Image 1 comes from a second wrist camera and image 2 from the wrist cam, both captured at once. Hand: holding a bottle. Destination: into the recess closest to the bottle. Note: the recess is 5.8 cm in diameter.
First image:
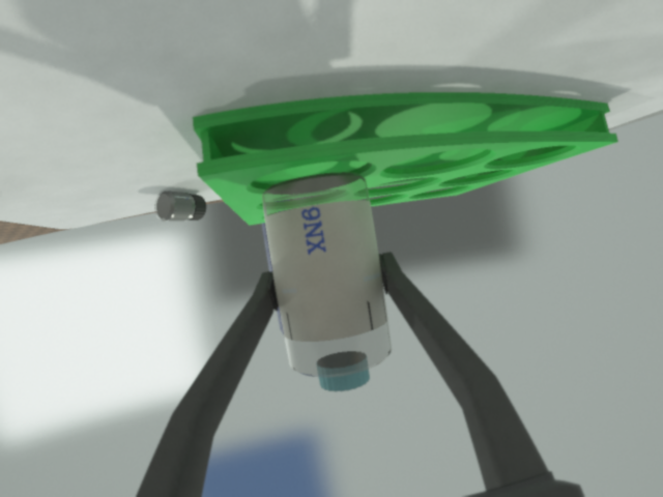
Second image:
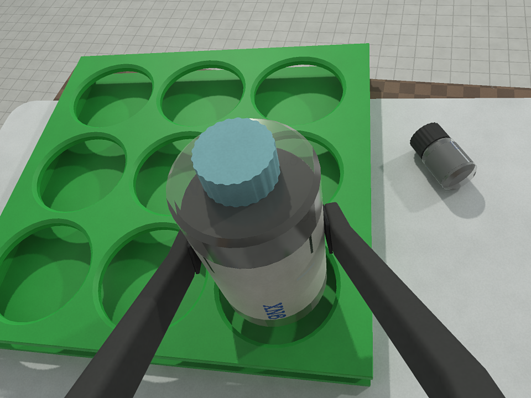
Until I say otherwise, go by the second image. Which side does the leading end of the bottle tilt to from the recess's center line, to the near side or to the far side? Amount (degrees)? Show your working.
If it were straight, the bottle would be seen about 23° from end-on
It's seen about 23° from end-on
Its rear end leans 23 - 23 = 0°
Answer: 0°
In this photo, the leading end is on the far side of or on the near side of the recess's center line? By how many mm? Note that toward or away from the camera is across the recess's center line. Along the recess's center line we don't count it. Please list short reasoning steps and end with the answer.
The second image: leading end at (274,275), recess at (276,282)
The first image: leading end at (313,184), recess at (311,179)
Let g be the gap along the axis, d the offset away from the second image's camera, and s the offset to the right in the second image
s ≈ 0.4 mm
In the second image it looks 3.1 mm out along the axis: 0.38 g + 0.93 d = 3.1
In the first image it looks 2.4 mm out along the axis: 0.98 g + 0.18 d + 0.06 s = 2.4
Solving: g = 2.0 mm, d = 2.5 mm
Answer: far side, 2.5 mm
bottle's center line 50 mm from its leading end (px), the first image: (329,288)
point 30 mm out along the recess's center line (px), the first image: (321,242)
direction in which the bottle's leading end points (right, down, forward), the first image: [-0.16, -0.99, -0.01]
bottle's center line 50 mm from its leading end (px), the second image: (258,227)
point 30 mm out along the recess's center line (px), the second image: (267,256)
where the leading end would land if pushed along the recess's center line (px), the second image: (275,277)
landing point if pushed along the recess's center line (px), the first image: (312,180)
